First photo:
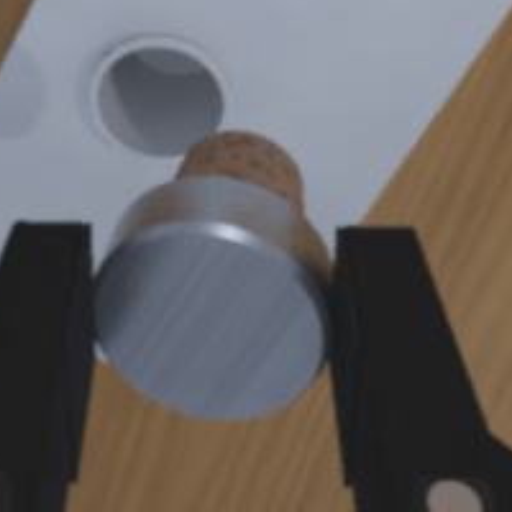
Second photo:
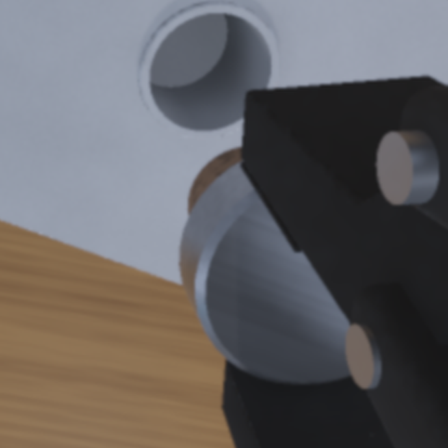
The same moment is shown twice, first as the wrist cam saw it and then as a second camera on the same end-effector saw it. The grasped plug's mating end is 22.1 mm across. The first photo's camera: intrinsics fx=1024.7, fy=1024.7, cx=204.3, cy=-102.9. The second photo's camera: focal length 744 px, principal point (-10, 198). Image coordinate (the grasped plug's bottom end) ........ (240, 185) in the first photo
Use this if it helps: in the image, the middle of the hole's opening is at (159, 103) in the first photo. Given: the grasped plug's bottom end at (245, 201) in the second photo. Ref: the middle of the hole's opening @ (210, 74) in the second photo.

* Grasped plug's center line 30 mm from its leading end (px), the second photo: (318, 282)
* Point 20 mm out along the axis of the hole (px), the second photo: (242, 107)
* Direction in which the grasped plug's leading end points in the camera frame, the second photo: [0.02, -0.34, 0.94]
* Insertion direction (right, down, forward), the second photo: [0.01, -0.42, 0.91]
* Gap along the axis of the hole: 22.9 mm
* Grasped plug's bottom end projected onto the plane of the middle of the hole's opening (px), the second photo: (210, 150)
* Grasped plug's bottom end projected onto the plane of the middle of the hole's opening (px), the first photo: (247, 105)
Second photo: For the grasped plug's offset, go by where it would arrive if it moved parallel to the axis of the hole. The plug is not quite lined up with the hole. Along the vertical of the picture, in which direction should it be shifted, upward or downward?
Upward
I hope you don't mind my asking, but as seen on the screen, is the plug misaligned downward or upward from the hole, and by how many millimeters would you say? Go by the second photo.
Downward, 15.1 mm
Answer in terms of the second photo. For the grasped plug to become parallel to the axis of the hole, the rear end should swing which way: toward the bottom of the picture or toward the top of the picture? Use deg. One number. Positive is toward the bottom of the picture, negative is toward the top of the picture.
5
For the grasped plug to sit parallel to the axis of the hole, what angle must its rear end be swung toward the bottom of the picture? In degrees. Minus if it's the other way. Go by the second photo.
5
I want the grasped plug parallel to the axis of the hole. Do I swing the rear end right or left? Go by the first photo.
Right
